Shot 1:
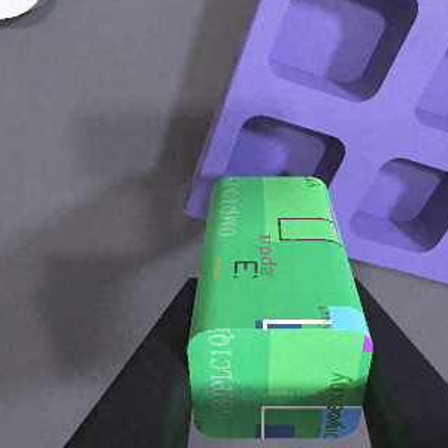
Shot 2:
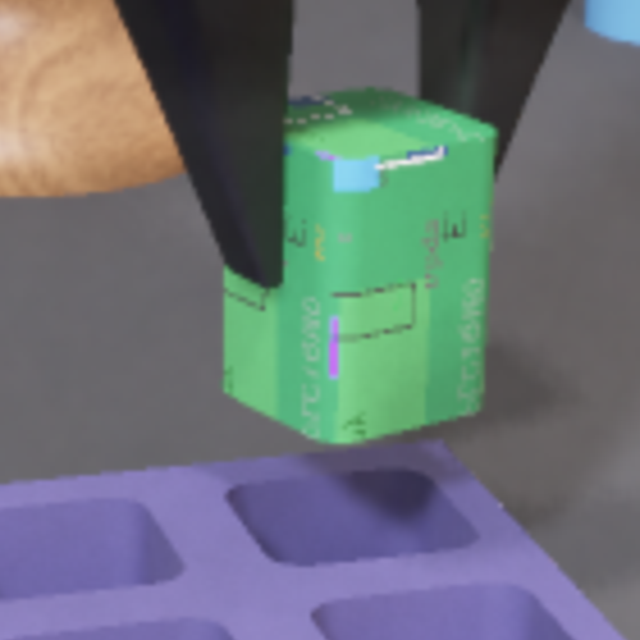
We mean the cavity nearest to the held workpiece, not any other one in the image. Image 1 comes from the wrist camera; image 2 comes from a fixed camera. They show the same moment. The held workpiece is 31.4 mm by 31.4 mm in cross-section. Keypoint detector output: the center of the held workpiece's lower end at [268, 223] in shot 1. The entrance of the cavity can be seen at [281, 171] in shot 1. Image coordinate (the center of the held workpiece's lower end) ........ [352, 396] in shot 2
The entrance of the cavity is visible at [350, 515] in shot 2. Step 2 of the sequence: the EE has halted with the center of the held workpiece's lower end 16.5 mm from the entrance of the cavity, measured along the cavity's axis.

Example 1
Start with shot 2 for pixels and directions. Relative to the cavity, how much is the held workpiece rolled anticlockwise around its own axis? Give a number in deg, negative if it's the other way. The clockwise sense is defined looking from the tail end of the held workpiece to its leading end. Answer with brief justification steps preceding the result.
Across its leading end, its midline runs from [269, 415] to [432, 377]
Matched to the cavity, that would run from [253, 404] to [449, 388]
So it's rolled about 19° anticlockwise
Answer: 19
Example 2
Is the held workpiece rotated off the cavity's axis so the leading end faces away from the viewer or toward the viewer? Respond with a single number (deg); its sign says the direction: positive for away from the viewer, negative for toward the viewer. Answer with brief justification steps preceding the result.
If it were straight, the held workpiece would be seen about 69° from end-on
It's seen about 70° from end-on
Its tail end leans 70 - 69 = 1° away from the viewer, so its leading end points toward the viewer
Answer: -1
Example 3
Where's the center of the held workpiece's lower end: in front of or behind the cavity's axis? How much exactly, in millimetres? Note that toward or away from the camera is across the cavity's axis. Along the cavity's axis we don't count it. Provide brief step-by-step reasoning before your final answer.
Shot 2: leading end at [352, 396], cavity at [350, 515]
Shot 1: leading end at [268, 223], cavity at [281, 171]
Let g be the gap along the axis, d the offset away from shot 2's camera, and s the offset to the right in shot 2
s ≈ 0.1 mm
In shot 2 it looks 18.2 mm out along the axis: 0.92 g + 0.39 d = 18.2
In shot 1 it looks -5.6 mm across the axis (right is positive): -0.72 d - 0.7 s = -5.6
Solving: g = 16.5 mm, d = 7.7 mm
Answer: 7.7 mm behind
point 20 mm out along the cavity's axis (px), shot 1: [287, 214]
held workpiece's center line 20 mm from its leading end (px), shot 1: [272, 283]
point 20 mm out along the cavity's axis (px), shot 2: [351, 392]
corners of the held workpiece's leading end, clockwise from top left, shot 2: [209, 385], [372, 348], [496, 407], [331, 448]
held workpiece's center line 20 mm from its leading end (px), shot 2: [355, 270]
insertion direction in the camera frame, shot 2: [-0.03, 0.87, 0.49]
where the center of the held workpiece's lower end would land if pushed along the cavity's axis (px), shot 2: [351, 496]
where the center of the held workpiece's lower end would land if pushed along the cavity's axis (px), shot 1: [265, 187]
